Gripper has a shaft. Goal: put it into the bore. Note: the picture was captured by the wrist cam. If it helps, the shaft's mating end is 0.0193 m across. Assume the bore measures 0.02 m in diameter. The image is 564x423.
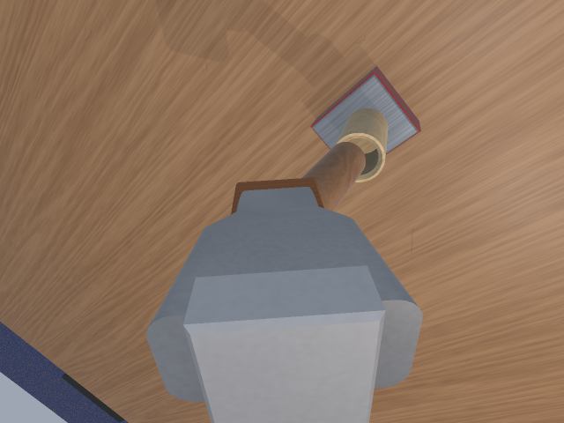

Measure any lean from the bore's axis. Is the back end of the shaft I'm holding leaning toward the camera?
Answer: No.
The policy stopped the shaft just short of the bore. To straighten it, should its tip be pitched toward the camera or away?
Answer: Its tip should be pitched away from the camera.
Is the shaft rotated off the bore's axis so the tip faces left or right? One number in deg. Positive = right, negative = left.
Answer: 10
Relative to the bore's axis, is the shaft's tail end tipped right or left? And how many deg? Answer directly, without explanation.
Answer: 10 degrees left
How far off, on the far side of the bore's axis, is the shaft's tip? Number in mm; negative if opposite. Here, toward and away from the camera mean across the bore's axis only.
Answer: 1.6
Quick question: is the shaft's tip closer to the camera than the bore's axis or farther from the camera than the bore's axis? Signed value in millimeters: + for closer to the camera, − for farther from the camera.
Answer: -1.6
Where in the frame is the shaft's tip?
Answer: (346,160)
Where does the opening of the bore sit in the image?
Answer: (357,158)
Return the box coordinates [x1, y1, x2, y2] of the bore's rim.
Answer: [338, 139, 378, 176]
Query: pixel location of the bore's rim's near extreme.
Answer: (363,140)
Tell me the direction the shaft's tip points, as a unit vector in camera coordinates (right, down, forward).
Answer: [0.45, -0.47, 0.76]
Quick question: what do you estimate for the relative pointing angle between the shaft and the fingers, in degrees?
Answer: 30
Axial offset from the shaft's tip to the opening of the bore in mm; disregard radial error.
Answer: 1.9 mm
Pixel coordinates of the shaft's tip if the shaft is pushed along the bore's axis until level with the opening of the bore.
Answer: (347,158)
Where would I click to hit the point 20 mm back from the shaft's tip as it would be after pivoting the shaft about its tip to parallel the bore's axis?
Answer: (341,176)
